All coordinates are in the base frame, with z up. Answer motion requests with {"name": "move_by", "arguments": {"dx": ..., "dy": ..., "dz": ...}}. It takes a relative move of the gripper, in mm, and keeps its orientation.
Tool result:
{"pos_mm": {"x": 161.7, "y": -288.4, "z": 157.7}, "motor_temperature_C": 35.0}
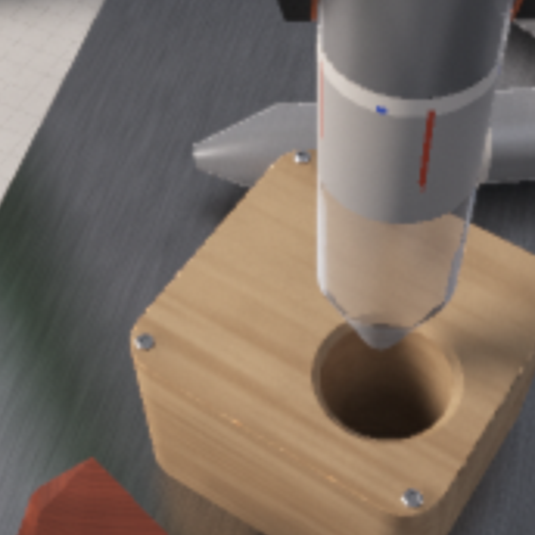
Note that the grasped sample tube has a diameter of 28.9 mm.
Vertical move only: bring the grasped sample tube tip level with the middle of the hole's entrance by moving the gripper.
{"name": "move_by", "arguments": {"dx": 0.0, "dy": 0.0, "dz": -7.5}}
